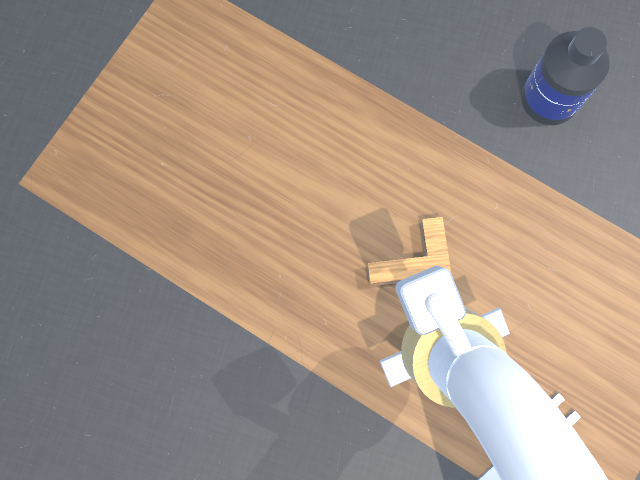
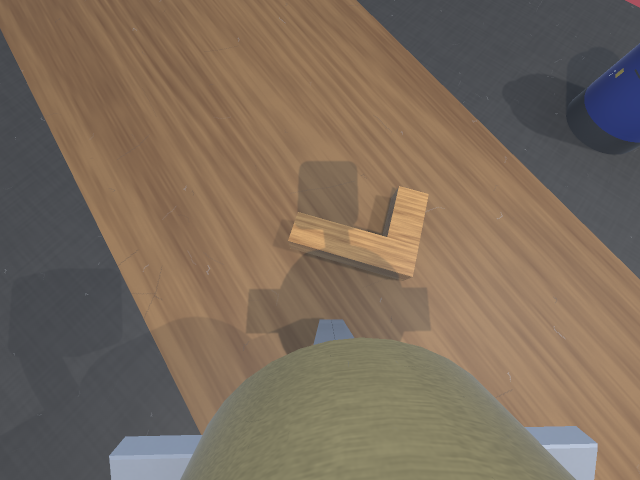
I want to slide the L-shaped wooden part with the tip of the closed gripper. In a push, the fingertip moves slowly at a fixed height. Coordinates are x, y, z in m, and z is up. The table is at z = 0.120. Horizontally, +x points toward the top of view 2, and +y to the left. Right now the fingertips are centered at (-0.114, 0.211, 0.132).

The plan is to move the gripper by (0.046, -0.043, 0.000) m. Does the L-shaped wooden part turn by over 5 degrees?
Yes.
